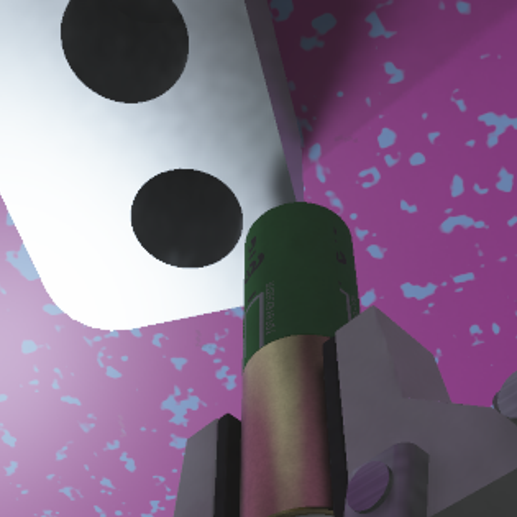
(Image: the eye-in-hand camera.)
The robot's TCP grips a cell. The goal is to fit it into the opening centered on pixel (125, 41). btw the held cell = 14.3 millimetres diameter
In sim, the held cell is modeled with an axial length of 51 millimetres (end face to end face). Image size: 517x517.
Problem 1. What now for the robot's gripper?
Swing the cell's tail end 4.9 degrees closer to the camera, pivoting on its tip. Move the cell 2.46 cm left and 2.15 cm closer to the camera. Then slide it straight in.
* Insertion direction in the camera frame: [0.00, -0.64, 0.77]
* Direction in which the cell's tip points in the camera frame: [-0.01, -0.70, 0.71]
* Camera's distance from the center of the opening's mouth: 12.5 cm
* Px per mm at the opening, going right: 8.4
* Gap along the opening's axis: 0.63 cm
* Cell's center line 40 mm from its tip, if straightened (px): [305, 452]
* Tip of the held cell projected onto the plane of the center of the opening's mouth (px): [297, 222]
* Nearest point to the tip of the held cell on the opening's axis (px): [118, 60]
